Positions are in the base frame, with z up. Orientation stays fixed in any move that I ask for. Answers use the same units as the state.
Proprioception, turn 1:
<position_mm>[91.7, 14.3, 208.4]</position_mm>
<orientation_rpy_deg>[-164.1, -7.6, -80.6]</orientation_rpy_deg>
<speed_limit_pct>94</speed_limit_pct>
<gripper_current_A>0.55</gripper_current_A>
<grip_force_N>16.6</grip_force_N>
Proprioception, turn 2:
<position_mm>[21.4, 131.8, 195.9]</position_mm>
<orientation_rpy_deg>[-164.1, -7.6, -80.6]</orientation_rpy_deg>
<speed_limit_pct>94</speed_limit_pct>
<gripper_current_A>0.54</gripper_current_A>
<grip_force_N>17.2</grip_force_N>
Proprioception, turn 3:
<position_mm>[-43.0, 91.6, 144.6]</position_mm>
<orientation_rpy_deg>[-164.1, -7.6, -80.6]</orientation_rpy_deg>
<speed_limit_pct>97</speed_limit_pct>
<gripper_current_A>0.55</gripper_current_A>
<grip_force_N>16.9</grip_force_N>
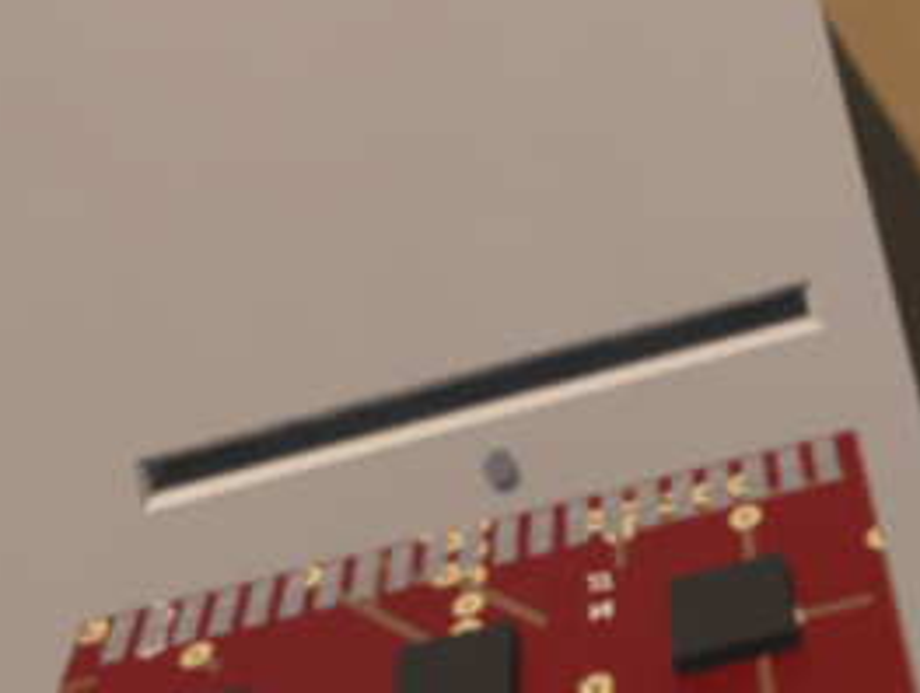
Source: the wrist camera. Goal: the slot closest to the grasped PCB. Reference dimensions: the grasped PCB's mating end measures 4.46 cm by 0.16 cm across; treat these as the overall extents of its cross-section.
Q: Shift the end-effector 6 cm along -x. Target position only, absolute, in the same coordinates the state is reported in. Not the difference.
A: [-103.0, 91.6, 144.6]
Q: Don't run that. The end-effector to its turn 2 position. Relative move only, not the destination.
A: [64.4, 40.2, 51.3]
